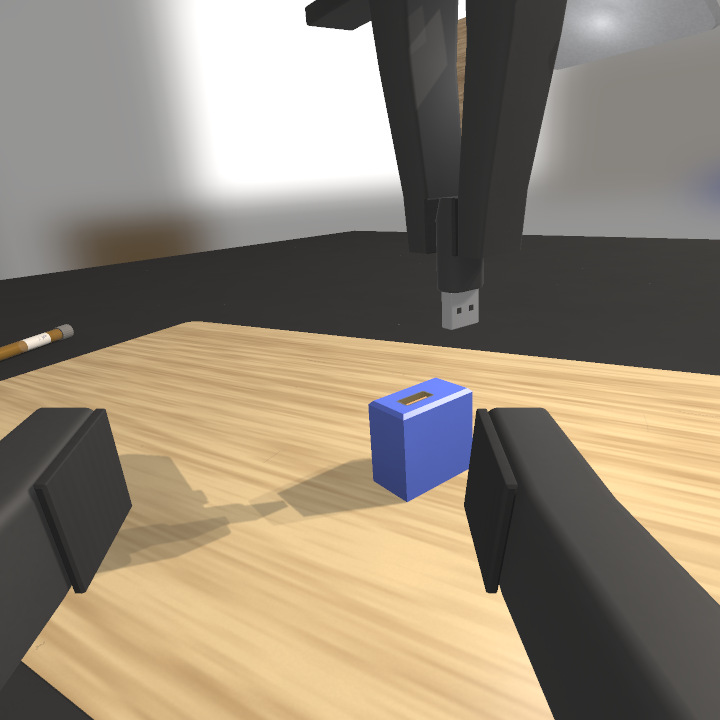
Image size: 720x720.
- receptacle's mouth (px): [415, 398]
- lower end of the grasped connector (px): [460, 325]
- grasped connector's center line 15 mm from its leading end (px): [460, 279]
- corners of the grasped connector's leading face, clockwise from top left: [441, 327], [468, 320], [478, 322], [451, 330]
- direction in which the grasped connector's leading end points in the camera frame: [0.07, 0.94, 0.32]
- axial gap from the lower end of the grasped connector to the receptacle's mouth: 26.8 mm
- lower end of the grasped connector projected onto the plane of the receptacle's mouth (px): [460, 401]
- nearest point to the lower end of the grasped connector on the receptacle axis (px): [412, 324]

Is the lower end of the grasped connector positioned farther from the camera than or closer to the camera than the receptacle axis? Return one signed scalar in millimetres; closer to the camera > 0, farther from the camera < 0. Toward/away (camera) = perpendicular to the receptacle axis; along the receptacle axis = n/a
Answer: 3.3

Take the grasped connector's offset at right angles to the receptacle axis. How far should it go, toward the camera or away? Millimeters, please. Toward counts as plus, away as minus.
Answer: -3.3 mm

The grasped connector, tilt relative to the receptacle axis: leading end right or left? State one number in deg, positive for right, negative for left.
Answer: 0

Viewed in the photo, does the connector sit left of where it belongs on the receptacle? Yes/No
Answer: No

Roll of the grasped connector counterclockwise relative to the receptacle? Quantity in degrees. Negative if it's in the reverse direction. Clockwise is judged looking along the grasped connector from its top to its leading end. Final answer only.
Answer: -3
